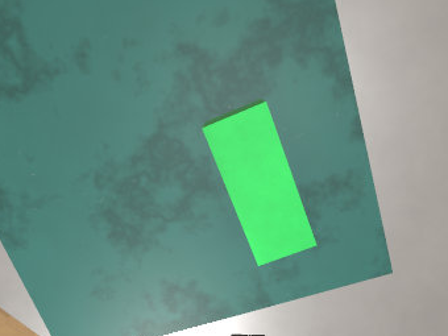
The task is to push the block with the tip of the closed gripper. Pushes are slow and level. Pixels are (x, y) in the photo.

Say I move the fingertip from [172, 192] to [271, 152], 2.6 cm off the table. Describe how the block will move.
It slides, and turns clockwise by about 45° (seen from above).
